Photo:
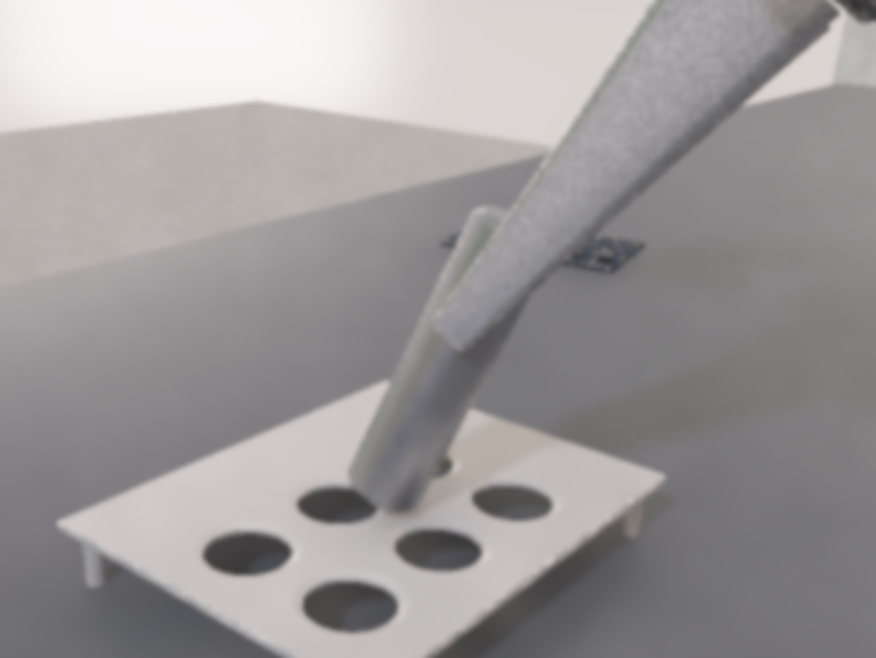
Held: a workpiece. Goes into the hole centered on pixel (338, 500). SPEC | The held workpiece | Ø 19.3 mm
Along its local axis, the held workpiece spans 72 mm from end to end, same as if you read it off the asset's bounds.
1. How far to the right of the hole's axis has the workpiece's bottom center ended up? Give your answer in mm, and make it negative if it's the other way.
10.3
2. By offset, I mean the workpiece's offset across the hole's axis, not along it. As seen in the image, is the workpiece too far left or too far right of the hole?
Too far right
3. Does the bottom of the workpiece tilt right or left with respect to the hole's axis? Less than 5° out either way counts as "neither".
left
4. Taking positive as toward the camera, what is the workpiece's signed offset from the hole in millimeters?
+3.9 mm
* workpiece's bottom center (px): (380, 493)
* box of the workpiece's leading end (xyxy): [351, 474, 409, 512]
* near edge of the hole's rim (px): (336, 520)
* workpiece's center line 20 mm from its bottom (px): (415, 424)
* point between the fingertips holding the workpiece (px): (464, 326)
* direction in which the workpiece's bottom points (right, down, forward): [-0.40, 0.81, 0.43]
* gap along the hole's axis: 4.4 mm
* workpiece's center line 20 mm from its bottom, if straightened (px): (383, 417)
